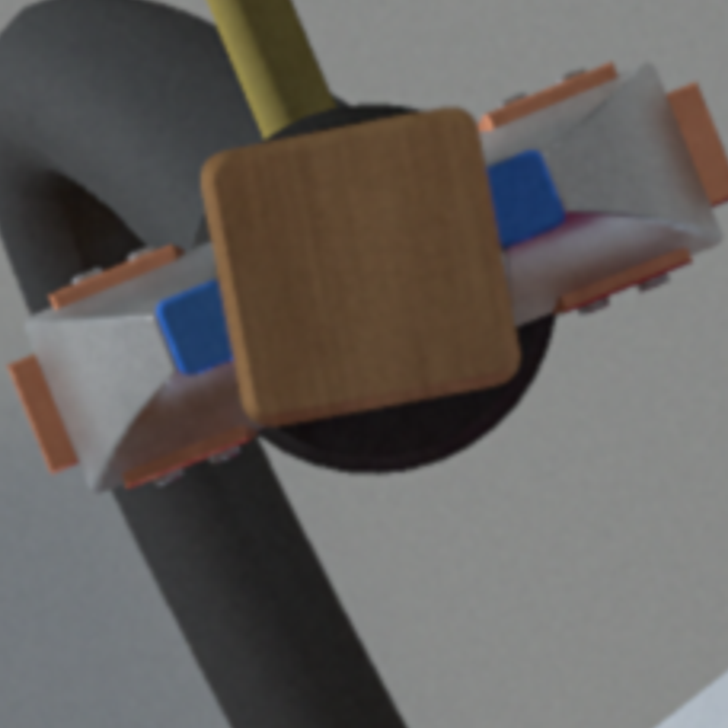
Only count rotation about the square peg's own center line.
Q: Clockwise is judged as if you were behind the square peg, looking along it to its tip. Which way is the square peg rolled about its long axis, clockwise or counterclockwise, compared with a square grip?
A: Counterclockwise
